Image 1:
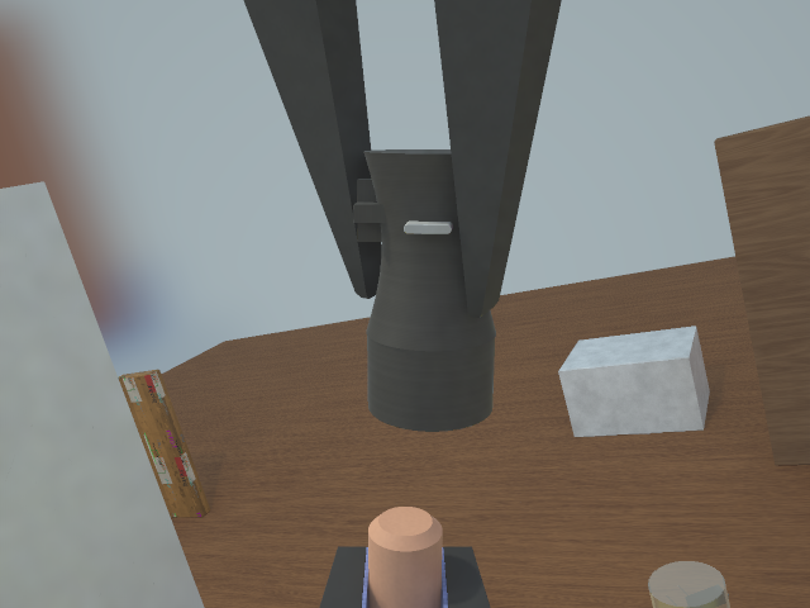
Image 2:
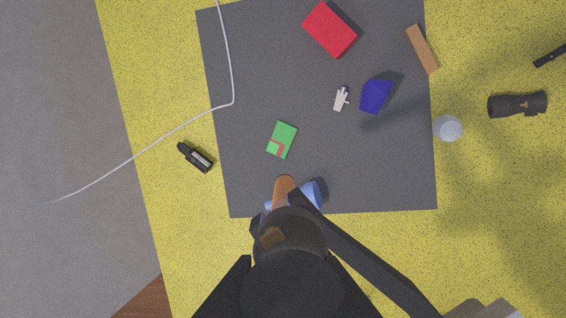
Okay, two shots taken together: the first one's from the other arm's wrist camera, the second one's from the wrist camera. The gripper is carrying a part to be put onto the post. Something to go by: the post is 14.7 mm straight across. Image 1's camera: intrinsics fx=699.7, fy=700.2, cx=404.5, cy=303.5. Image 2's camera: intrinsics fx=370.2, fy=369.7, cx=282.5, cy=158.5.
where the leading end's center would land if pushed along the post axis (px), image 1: (428, 510)
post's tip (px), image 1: (405, 520)
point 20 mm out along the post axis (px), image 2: (285, 251)
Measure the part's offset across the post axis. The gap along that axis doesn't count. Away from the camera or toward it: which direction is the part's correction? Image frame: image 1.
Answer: Toward the camera.
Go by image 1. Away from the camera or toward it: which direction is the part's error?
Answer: Away from the camera.
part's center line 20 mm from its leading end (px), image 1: (431, 306)
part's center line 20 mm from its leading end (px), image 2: (290, 257)
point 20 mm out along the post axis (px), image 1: (405, 426)
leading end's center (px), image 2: (290, 238)
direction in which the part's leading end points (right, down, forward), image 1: [0.00, 0.97, 0.24]
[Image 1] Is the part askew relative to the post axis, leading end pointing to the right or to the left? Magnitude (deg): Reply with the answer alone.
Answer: 0°
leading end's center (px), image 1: (430, 406)
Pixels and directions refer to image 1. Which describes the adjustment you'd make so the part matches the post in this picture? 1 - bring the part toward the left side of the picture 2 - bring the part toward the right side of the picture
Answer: 1
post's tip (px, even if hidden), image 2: (285, 235)
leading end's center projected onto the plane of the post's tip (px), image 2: (289, 222)
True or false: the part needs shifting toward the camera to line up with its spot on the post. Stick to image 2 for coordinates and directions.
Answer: False
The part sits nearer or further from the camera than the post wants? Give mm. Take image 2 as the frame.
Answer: Nearer, 5.8 mm.
